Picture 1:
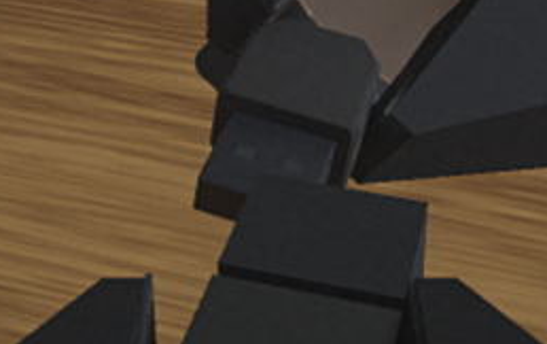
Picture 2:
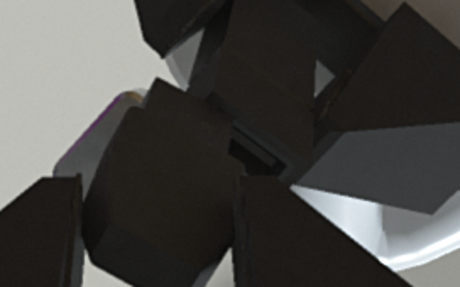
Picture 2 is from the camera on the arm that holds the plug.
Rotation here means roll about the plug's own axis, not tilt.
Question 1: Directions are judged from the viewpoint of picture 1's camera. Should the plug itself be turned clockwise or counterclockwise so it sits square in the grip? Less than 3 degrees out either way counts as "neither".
clockwise
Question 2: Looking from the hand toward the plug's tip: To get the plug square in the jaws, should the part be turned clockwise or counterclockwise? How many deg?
26 degrees counterclockwise
